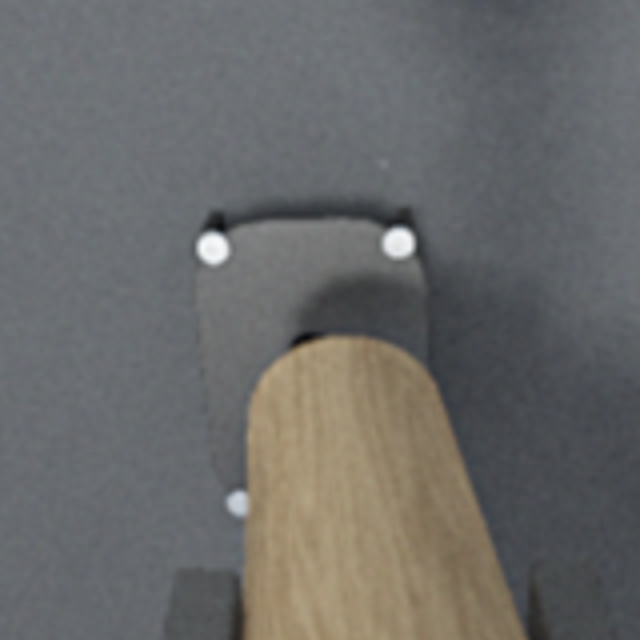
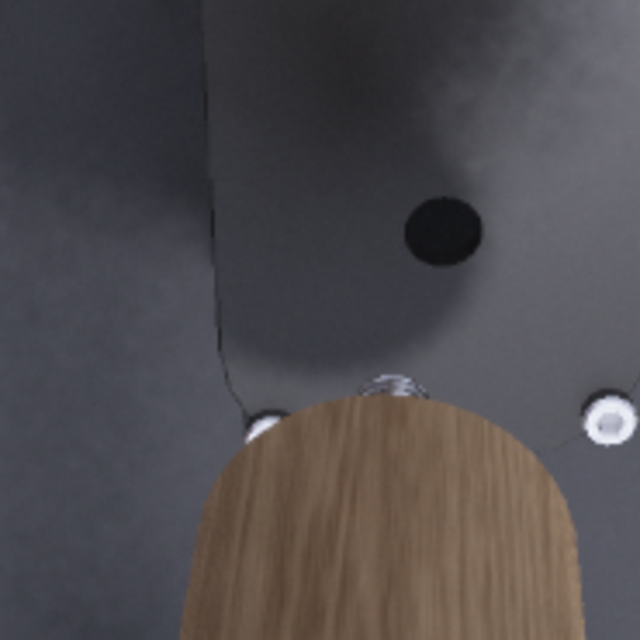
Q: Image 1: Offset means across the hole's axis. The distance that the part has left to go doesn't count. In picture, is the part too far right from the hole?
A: Yes
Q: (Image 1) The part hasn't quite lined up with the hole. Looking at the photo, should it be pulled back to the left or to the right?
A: It should be pulled back to the left.
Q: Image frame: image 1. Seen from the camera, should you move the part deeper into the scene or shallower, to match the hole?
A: Deeper
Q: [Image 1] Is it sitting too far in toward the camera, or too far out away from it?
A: Too far in toward the camera
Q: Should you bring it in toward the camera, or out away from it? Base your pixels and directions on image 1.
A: Out away from it
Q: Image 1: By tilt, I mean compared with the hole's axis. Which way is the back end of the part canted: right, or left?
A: It's canted right.
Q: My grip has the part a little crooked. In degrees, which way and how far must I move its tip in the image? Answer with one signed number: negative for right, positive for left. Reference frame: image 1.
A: -4.4°
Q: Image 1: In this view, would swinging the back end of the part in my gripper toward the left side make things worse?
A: No
